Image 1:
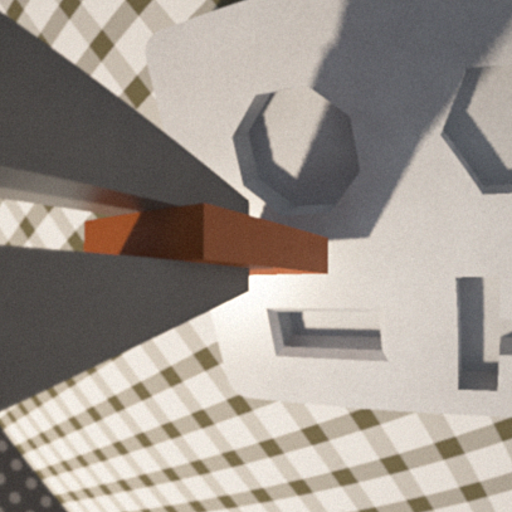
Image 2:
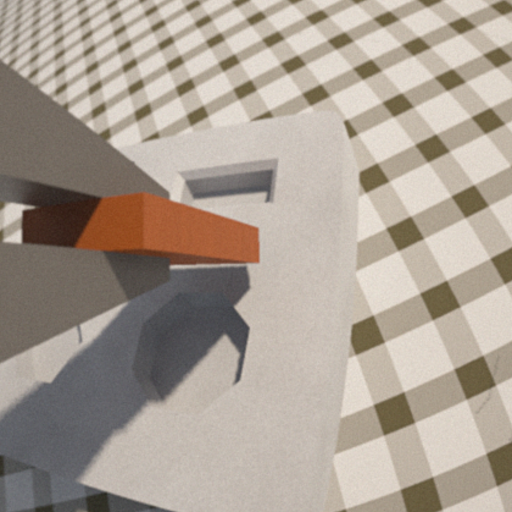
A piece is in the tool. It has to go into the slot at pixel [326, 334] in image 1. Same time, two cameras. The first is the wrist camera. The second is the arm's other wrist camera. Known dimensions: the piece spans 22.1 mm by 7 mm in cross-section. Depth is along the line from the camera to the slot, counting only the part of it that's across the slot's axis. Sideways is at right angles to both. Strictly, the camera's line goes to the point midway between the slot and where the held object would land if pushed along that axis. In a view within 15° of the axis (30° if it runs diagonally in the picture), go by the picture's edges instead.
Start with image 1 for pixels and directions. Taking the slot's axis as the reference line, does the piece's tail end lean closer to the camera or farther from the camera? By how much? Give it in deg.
17° closer
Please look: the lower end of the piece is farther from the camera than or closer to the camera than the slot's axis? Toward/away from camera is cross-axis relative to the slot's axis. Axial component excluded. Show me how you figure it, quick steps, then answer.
Image 1: leading end at (277, 257), slot at (326, 334)
Image 2: leading end at (209, 247), slot at (221, 186)
Let g be the gap along the axis, d the offset away from image 1's camera, and s the offset to the right in image 1
s ≈ -18.5 mm
In image 1 it looks -7.4 mm out along the axis: 0.57 g + 0.82 d + 0.12 s = -7.4
In image 2 it looks -9.4 mm across the axis (right is positive): 0.99 d - 0.12 s = -9.4
Solving: g = 7.8 mm, d = -11.7 mm
Answer: closer
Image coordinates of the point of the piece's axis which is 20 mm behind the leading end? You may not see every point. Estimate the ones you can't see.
(222, 249)
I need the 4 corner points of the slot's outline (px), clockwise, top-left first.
(273, 314), (376, 315), (380, 354), (281, 350)
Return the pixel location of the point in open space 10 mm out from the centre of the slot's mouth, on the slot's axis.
(311, 356)
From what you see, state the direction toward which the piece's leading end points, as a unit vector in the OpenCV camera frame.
[0.57, 0.00, 0.82]
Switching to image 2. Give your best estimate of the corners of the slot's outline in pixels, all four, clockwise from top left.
(181, 176), (270, 164), (266, 197), (174, 207)
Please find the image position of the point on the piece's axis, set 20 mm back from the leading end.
(157, 239)
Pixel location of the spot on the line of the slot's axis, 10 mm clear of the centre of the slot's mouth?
(203, 161)
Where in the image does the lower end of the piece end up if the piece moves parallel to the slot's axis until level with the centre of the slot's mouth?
(224, 264)
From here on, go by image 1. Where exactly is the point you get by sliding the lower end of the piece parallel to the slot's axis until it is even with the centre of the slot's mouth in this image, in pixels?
(291, 245)
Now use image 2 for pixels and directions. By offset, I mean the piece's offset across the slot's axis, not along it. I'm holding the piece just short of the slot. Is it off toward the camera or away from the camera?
It's off toward the camera.
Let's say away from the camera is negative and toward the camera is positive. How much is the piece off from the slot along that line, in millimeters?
+19.2 mm
